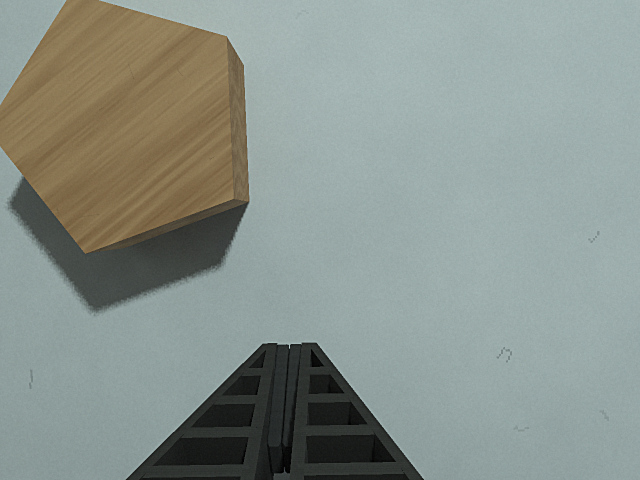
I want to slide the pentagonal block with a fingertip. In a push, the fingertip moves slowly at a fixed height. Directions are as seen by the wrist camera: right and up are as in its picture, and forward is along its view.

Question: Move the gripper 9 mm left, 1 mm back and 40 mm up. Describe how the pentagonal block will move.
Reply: It slides, and turns counterclockwise by about 15° (seen from above).

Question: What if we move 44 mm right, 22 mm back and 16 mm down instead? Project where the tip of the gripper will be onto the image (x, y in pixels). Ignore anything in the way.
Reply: (536, 475)
